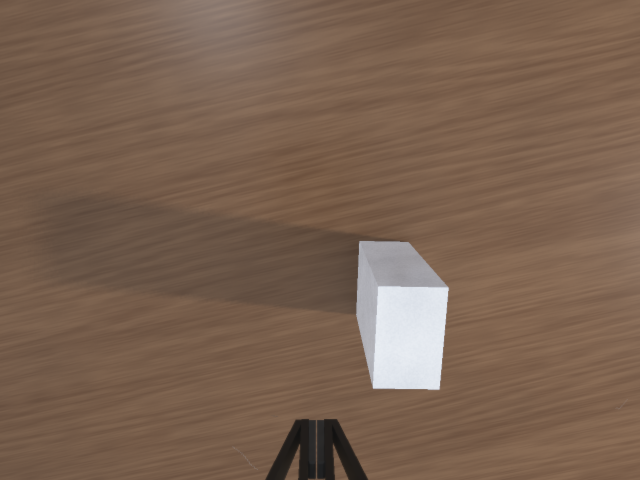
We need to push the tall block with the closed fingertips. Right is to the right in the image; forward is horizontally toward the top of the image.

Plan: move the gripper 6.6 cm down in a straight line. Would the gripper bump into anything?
No.
